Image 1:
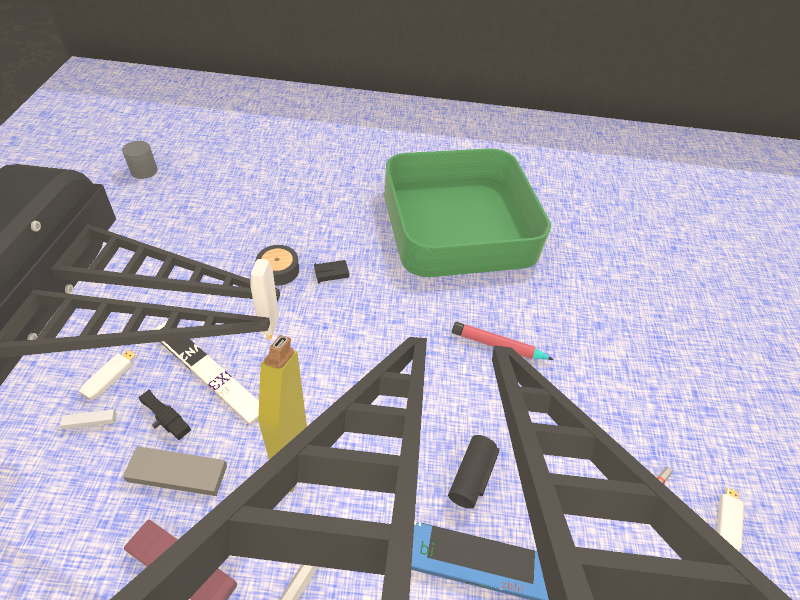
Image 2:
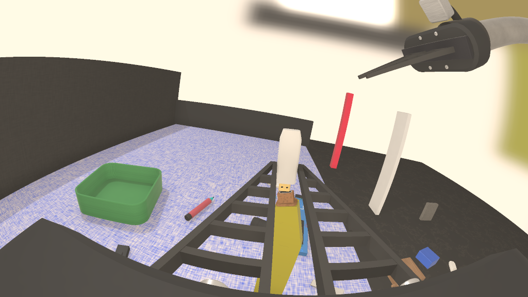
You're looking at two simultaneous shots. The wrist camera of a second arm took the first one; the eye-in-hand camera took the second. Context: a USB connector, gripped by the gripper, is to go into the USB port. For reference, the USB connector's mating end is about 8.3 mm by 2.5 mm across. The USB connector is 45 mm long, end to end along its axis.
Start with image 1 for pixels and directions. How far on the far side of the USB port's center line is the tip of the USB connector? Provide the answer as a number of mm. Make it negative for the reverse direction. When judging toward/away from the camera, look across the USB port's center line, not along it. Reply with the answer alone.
1.9
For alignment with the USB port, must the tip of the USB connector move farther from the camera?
no
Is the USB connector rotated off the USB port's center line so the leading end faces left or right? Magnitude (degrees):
right, 8 deg
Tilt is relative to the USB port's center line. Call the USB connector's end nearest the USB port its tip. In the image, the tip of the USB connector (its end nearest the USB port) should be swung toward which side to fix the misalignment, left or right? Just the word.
left
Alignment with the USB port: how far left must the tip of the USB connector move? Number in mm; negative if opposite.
-4.9
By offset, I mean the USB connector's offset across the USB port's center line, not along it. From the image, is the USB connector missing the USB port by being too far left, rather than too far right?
Yes
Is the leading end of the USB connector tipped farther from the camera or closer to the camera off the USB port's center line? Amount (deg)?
farther, 13 deg
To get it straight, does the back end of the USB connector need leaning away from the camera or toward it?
Away from the camera
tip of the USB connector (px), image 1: (270, 334)
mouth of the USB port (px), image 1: (280, 342)
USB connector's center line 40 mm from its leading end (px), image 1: (261, 275)
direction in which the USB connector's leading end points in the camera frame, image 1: [-0.06, 0.69, 0.72]
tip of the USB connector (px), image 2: (283, 190)
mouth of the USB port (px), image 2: (285, 191)
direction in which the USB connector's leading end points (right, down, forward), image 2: [-0.08, 0.96, 0.28]
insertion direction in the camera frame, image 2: [0.15, 0.97, 0.18]
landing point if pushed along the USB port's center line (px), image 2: (284, 194)
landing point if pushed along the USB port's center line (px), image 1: (270, 339)
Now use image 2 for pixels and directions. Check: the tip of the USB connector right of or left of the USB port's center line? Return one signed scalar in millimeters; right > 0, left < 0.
-0.9
